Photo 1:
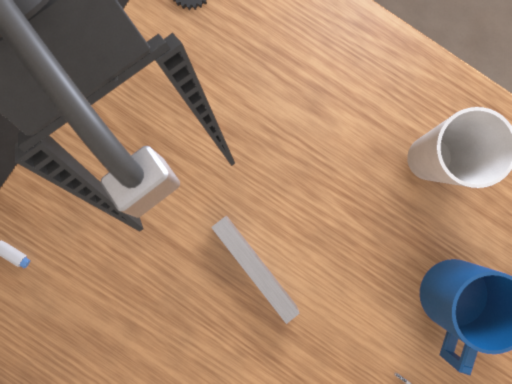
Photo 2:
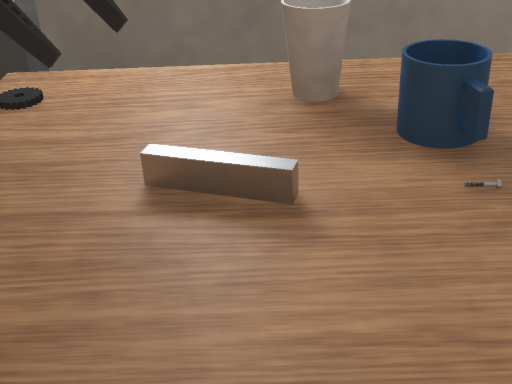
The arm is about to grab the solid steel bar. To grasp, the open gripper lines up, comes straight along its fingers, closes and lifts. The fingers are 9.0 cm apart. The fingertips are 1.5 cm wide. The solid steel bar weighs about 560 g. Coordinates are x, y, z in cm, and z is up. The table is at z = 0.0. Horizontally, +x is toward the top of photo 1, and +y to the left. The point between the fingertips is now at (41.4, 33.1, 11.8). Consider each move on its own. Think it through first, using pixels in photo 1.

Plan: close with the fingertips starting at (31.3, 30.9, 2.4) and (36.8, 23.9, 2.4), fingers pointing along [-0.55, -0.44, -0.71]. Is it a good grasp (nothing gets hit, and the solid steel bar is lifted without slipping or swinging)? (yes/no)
Open fingertips: (220, 287) and (285, 235)
Their height above the table: 2.4 cm
Way in: clear.
The fingers overlap it by 1.7 cm from their tips.
Width at the pads: 1.8 cm
Once gripped, the pads press on it head-on.
Weight: about 560 g
Center of mass: (255, 267)
The pads can hold that.
Answer: yes

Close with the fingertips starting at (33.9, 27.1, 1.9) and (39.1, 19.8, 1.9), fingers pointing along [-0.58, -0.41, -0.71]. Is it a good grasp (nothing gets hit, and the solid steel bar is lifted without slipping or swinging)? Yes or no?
Open fingertips: (255, 262) and (322, 214)
Their height above the table: 1.9 cm
Way in: a finger hits the solid steel bar at (240, 248).
Answer: No

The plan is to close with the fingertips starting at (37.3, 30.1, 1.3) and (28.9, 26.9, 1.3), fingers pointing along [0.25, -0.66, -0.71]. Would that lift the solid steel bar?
Open fingertips: (228, 230) and (257, 306)
Their height above the table: 1.3 cm
Way in: a finger hits the solid steel bar at (215, 232).
Answer: No.
